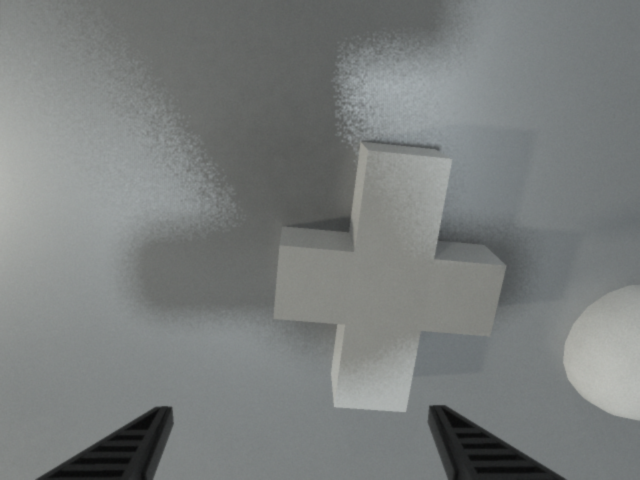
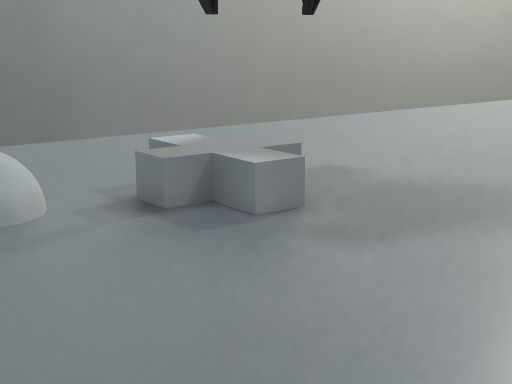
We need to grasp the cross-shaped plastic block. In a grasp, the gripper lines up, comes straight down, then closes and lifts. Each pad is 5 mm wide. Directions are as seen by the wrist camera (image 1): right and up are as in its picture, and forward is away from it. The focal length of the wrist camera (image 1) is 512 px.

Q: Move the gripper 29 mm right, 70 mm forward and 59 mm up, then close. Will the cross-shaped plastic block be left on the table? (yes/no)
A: no

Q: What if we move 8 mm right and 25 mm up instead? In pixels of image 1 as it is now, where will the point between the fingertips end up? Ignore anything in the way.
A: [334, 313]

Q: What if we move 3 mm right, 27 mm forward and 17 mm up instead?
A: [314, 325]

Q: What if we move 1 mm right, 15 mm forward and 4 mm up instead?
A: [307, 382]
